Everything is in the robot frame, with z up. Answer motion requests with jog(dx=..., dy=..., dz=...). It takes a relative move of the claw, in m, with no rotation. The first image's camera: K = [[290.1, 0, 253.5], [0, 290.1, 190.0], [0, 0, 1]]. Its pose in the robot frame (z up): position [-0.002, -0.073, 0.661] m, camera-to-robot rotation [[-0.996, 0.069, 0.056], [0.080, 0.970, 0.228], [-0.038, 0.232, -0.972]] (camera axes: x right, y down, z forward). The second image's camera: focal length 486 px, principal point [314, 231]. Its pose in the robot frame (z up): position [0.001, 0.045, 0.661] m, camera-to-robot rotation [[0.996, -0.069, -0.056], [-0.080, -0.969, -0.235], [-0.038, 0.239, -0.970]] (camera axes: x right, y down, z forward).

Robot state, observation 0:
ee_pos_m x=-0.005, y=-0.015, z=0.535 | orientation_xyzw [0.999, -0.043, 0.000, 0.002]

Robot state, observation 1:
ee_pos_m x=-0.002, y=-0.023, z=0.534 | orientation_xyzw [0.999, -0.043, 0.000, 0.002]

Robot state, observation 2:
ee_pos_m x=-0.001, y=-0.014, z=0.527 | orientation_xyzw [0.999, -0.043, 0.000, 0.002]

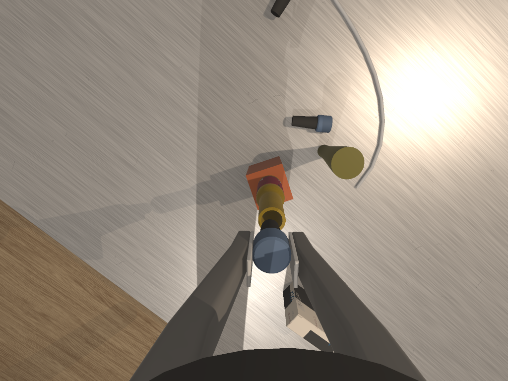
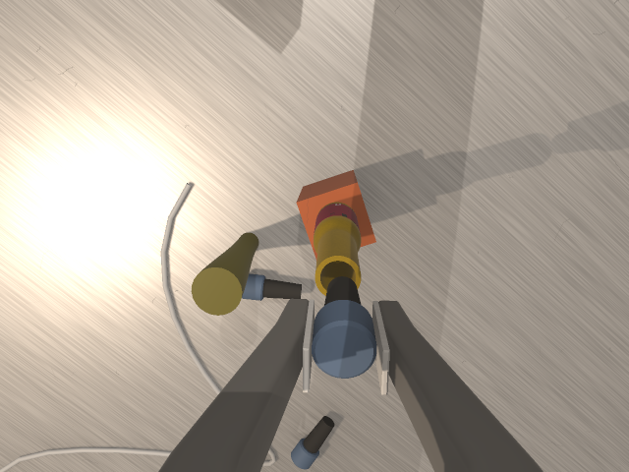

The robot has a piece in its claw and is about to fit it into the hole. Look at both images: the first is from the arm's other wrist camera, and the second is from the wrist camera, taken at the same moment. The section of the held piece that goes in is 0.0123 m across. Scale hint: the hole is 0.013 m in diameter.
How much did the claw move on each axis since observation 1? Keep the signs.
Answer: x=0.001, y=0.009, z=-0.007
